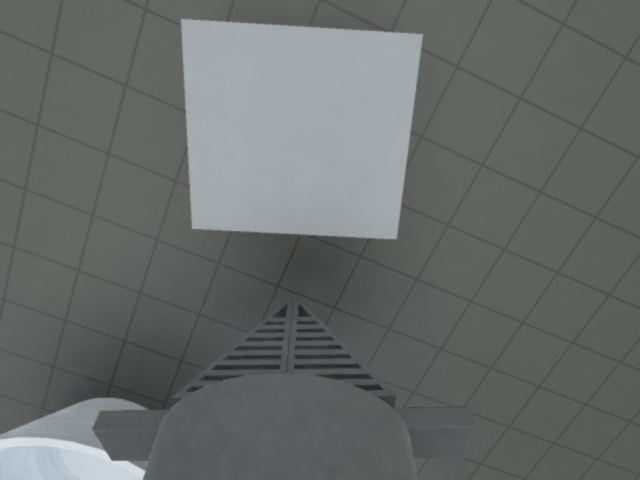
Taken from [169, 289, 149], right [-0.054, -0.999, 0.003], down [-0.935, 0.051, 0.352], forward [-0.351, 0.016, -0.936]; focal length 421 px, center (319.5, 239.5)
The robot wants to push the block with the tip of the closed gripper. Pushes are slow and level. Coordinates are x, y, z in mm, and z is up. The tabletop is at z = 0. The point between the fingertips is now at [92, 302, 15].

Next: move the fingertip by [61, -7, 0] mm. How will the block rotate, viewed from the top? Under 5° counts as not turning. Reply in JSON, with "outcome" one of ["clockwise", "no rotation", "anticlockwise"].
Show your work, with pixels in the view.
The push goes from [293, 311] to [300, 138].
In the view, it goes mostly up.
The center of mass is at [300, 132].
The push's line passes through the center of mass.
Pushing up, through the center of mass, slides it with almost no turn.
Answer: {"outcome": "no rotation"}
